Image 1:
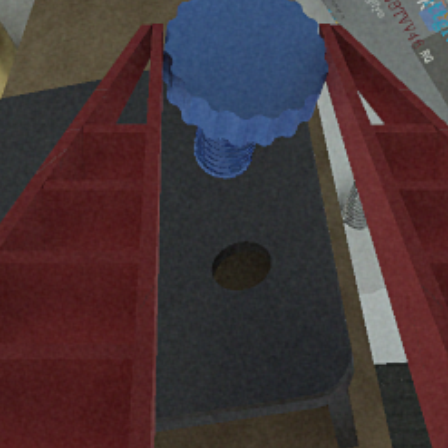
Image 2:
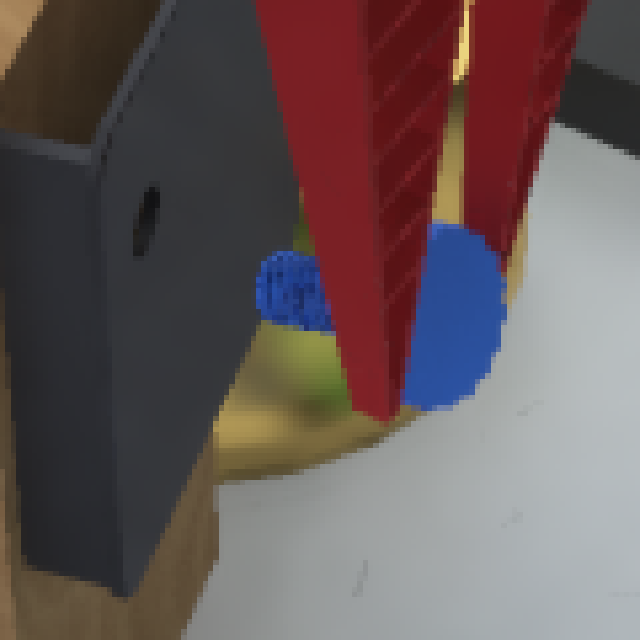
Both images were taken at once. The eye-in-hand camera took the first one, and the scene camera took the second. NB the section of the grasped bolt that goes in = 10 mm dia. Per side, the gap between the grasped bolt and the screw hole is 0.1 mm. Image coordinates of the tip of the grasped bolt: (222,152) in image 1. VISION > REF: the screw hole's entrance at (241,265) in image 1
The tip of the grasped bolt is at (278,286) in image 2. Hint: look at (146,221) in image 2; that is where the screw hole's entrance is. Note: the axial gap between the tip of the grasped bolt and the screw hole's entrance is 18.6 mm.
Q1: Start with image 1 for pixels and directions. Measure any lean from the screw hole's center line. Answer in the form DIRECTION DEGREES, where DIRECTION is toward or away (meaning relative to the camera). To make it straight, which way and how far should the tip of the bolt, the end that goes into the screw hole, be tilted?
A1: toward 25
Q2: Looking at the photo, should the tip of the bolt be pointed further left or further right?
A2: It should be pointed further right.
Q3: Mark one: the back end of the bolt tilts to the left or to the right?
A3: right
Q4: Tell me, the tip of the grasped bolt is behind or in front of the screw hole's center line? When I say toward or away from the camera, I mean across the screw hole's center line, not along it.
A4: Behind
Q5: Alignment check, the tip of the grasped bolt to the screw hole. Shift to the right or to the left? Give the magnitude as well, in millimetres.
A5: Left, 1.8 mm
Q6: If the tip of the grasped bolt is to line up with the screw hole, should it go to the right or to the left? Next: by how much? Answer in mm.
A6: Left, 1.8 mm
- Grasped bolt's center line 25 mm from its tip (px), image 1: (243,63)
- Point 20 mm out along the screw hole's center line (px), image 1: (215,169)
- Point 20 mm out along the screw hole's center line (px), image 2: (290,253)
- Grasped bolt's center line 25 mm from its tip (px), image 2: (422,313)
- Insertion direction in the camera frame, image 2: [-0.95, -0.21, 0.21]
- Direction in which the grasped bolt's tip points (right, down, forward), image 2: [-0.75, -0.14, 0.65]
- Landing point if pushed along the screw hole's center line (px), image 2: (145,256)
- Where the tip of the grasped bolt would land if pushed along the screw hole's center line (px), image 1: (245,238)
